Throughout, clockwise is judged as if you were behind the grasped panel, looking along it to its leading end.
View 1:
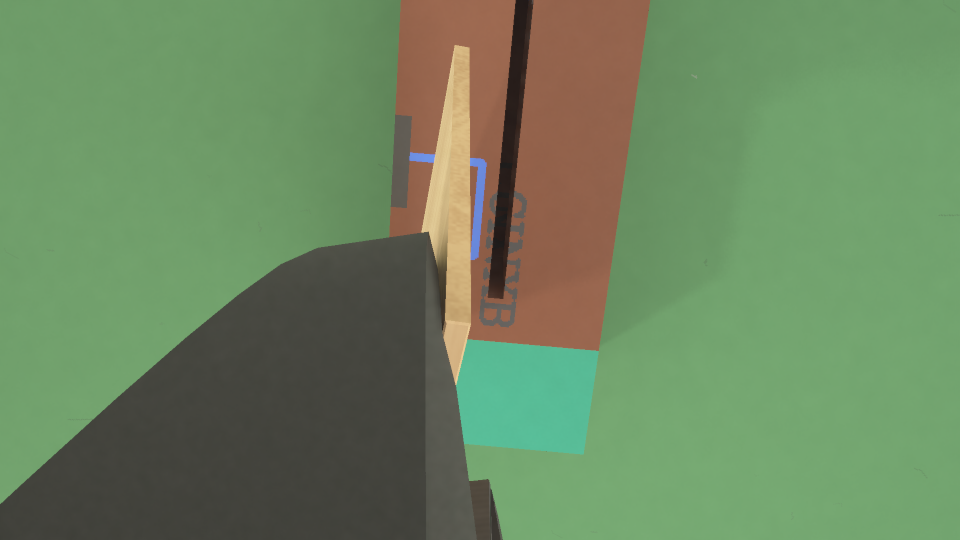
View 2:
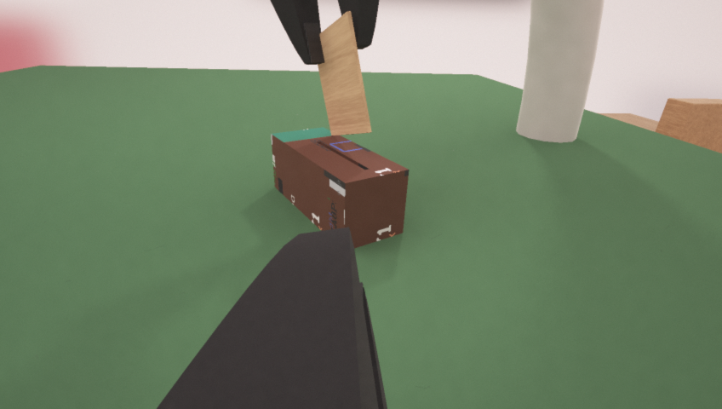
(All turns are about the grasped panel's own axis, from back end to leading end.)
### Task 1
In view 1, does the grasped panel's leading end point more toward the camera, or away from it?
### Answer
Away
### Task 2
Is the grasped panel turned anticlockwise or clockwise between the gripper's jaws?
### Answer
Clockwise
